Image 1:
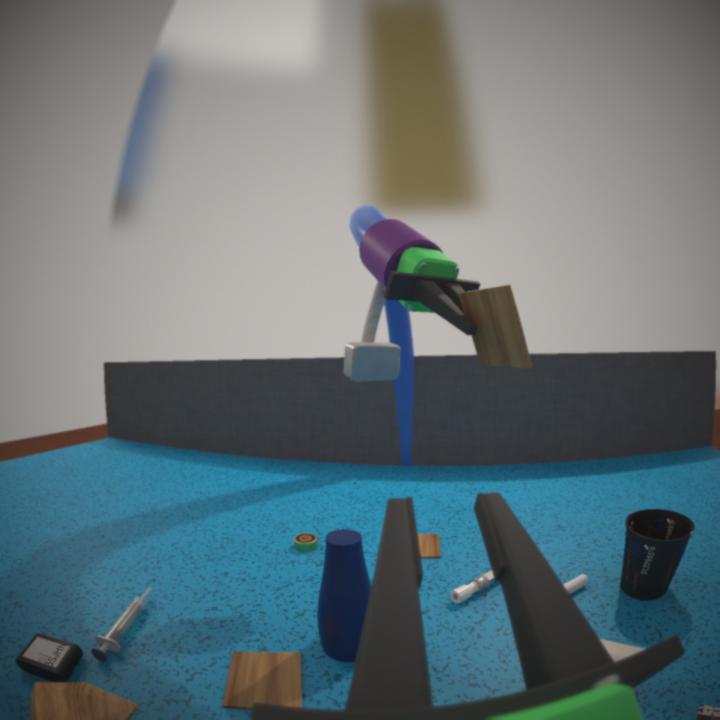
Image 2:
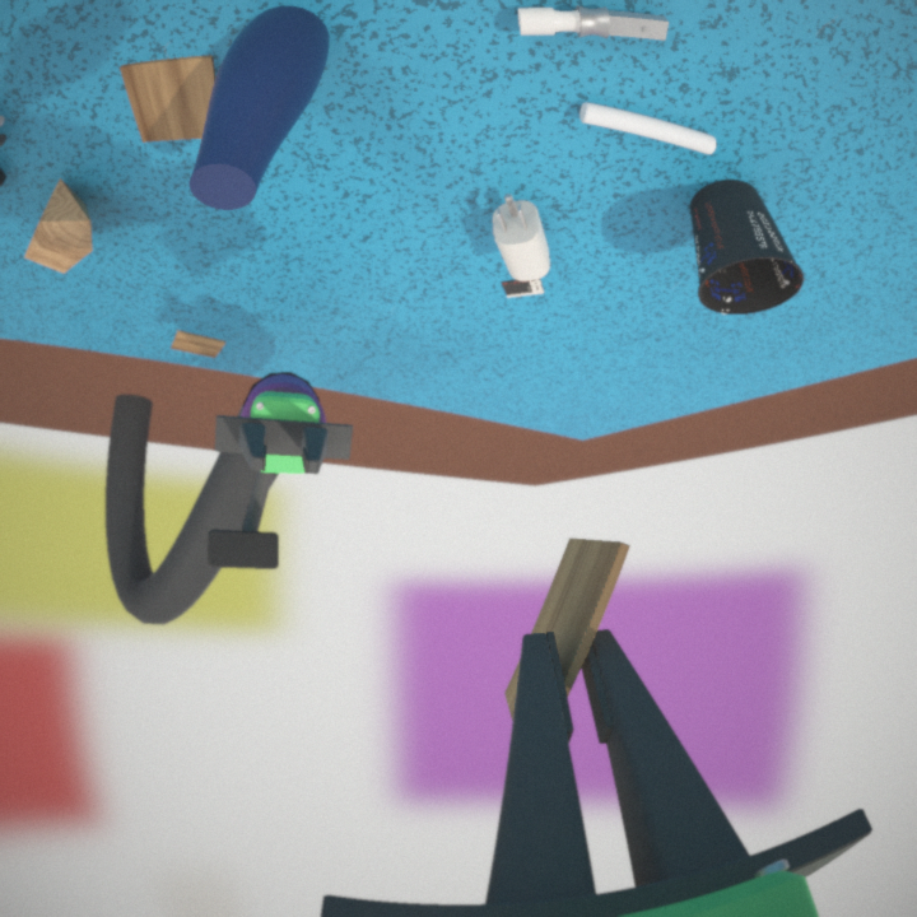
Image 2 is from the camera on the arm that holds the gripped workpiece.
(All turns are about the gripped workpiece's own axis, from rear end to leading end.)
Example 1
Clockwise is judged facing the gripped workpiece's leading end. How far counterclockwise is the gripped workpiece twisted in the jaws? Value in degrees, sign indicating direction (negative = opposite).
22
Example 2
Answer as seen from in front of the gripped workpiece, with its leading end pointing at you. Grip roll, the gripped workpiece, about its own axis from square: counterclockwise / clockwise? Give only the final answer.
counterclockwise
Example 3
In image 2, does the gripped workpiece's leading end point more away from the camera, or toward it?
away
